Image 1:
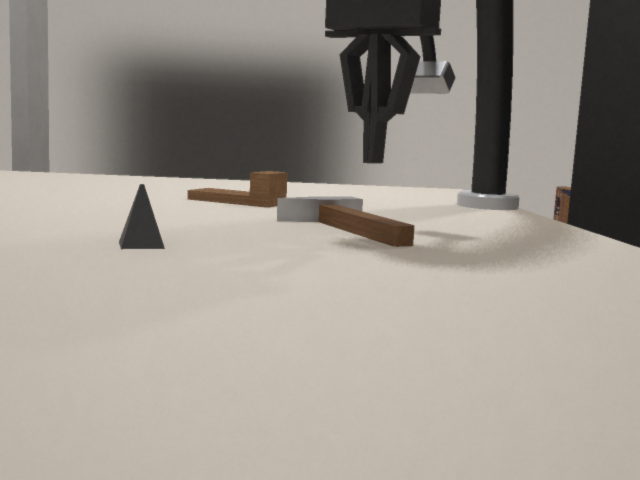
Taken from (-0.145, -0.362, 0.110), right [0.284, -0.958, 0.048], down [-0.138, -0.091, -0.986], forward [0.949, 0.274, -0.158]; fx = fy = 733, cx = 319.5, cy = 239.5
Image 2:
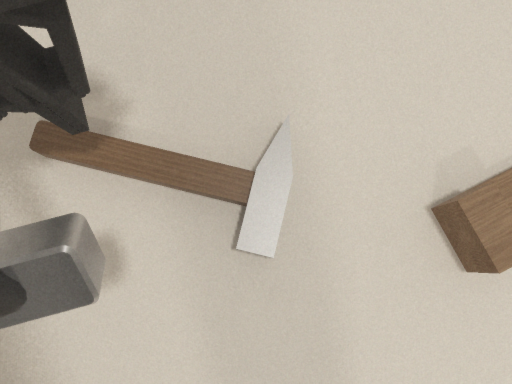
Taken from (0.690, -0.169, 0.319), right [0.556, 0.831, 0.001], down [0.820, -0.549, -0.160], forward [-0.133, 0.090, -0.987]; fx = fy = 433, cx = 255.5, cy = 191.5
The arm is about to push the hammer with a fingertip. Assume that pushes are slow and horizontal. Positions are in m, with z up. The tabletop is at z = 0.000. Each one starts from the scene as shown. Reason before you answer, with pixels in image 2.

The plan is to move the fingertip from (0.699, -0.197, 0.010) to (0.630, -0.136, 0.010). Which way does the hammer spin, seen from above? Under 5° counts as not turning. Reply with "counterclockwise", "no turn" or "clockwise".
Center of mass: (256, 194)
Path: (228, 295) to (246, 167)
Looking along the push, its line passes 0.010 m left of the center of mass.
Pushing on the left turns it clockwise.
Answer: clockwise

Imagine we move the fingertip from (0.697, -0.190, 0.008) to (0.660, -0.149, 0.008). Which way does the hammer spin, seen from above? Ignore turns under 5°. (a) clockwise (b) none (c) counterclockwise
Center of mass: (256, 194)
Path: (235, 287) to (254, 211)
Looking along the push, its line passes 0.001 m right of the center of mass.
That leaves almost no lever to turn it.
Answer: b

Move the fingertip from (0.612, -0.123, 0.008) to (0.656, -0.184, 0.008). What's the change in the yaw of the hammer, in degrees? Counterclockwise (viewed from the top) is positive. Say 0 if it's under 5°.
Center of mass: (256, 194)
Path: (247, 138) to (210, 233)
Looking along the push, its line passes 0.021 m right of the center of mass.
Pushing on the right turns it counterclockwise.
Answer: 58

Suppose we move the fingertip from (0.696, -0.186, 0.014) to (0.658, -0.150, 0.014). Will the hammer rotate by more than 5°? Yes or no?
Center of mass: (256, 194)
Path: (238, 283) to (251, 209)
Looking along the push, its line passes 0.002 m left of the center of mass.
That leaves almost no lever to turn it.
Answer: No

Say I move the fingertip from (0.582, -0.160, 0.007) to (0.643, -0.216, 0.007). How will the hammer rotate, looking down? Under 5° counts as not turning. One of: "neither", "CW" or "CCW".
Center of mass: (256, 194)
Path: (184, 132) to (163, 244)
Looking along the push, its line passes 0.060 m right of the center of mass.
Pushing on the right turns it counterclockwise.
Answer: CCW
